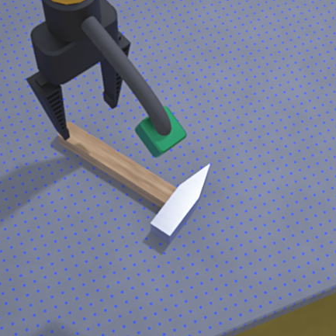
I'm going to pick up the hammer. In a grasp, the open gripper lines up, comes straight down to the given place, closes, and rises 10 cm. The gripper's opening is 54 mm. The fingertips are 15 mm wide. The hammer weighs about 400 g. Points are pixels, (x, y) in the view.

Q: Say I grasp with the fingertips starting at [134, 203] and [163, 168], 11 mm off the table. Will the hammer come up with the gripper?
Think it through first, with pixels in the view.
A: Way in: clear.
The fingers overlap it by 7 mm from their tips.
Width at the pads: 21 mm
Once gripped, the pads press on it head-on.
Weight: about 400 g
Center of mass: [173, 203], 35 mm horizontally from the middle of where it's gripped
The pads can hold that.
Answer: Yes
